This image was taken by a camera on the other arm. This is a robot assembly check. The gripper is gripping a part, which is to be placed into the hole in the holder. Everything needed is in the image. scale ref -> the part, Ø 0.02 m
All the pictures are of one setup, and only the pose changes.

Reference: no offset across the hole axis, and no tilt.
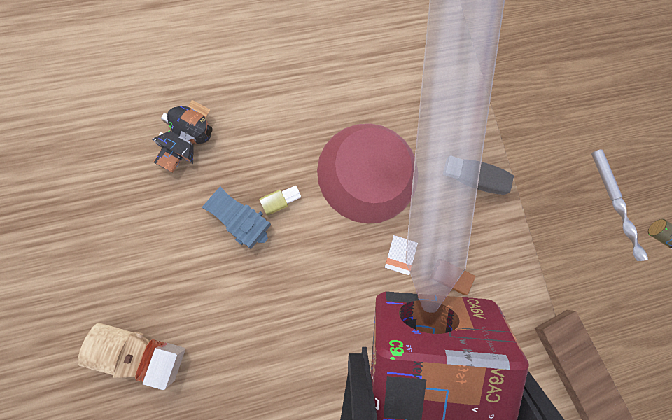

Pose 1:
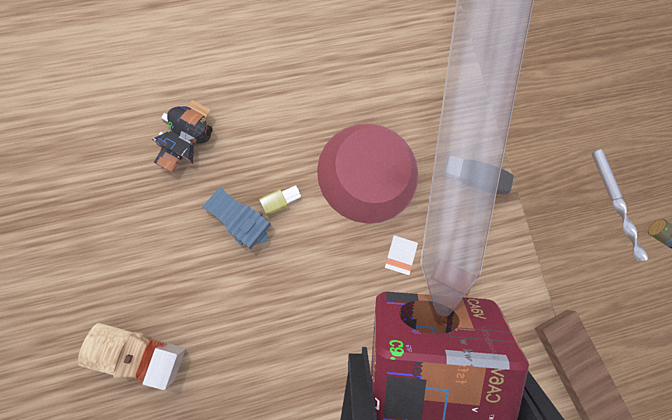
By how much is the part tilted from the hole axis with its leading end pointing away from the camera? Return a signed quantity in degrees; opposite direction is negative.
1
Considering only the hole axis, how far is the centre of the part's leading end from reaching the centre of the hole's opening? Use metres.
0.001 m

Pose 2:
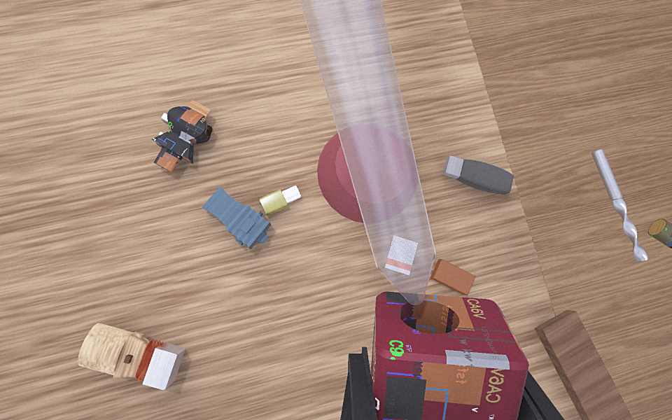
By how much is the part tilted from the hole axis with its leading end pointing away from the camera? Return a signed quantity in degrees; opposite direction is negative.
10
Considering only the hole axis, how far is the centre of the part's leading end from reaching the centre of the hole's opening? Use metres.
0.006 m

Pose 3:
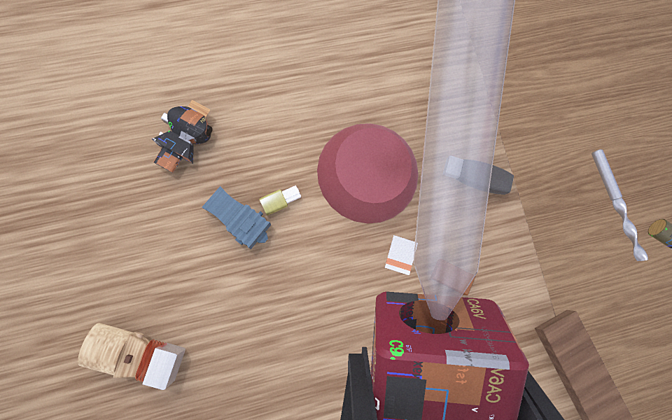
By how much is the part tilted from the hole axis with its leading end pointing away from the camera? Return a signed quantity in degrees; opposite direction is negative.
-4
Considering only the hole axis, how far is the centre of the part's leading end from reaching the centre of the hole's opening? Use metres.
0.006 m

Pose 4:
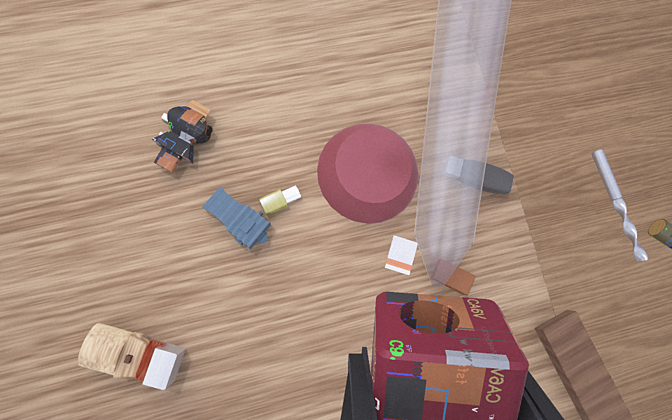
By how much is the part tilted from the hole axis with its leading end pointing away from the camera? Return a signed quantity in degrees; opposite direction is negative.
0
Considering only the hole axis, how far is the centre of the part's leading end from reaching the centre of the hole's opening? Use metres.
0.010 m

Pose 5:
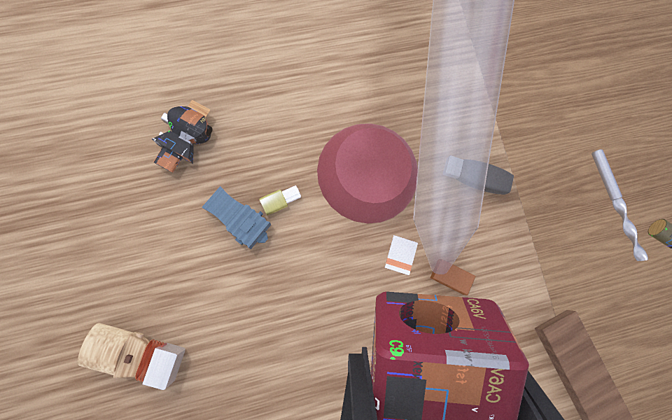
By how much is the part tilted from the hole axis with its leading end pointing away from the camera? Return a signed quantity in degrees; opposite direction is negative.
5
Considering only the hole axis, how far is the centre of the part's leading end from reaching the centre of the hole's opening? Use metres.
0.019 m

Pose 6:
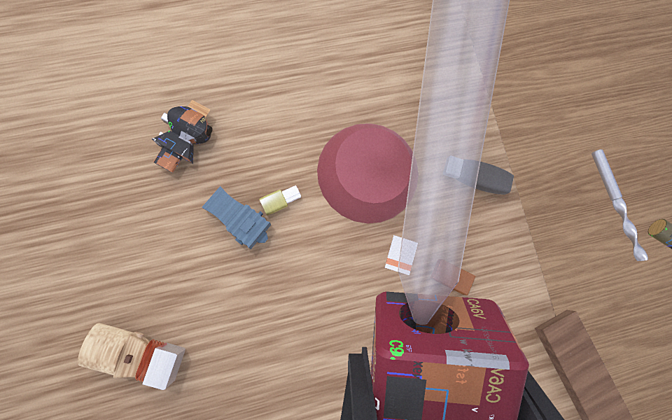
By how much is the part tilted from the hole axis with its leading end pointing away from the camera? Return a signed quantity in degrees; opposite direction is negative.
-1
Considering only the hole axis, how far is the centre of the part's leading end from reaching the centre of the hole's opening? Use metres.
0.000 m

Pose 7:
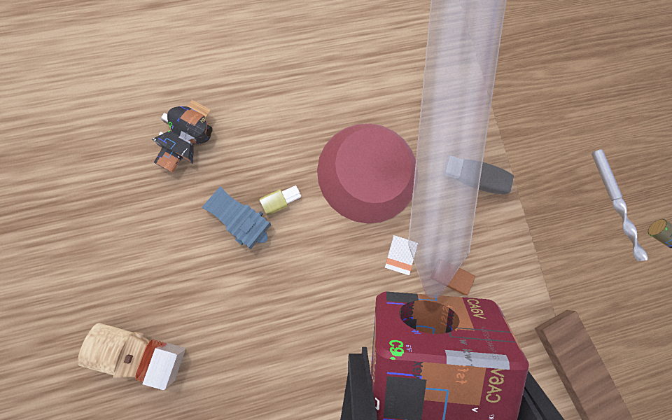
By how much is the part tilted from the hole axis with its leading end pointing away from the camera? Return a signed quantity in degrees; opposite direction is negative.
0
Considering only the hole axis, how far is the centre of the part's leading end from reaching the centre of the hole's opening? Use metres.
0.009 m
